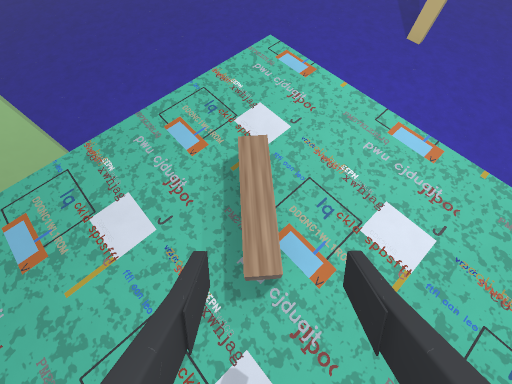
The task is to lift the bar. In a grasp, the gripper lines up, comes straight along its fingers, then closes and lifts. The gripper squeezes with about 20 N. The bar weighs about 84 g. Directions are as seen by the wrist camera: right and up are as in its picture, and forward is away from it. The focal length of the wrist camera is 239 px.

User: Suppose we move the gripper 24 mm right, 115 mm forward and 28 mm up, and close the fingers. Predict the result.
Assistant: A finger hits the bar on the way in.

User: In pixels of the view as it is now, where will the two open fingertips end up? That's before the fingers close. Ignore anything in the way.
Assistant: (255, 204) and (326, 204)

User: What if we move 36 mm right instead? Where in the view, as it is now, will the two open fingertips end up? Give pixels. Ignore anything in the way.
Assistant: (275, 268) and (412, 268)

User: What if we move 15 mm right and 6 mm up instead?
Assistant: (237, 258) and (374, 257)

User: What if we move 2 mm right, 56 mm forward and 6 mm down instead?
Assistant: (226, 252) and (320, 252)

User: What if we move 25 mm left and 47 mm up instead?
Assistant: (162, 181) and (298, 180)
